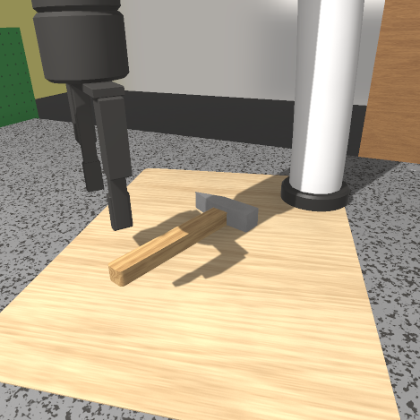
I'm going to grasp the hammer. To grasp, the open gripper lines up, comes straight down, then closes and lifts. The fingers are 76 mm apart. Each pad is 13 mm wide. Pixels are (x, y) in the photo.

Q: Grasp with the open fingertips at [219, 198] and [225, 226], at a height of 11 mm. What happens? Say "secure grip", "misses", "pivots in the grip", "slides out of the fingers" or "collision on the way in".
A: secure grip
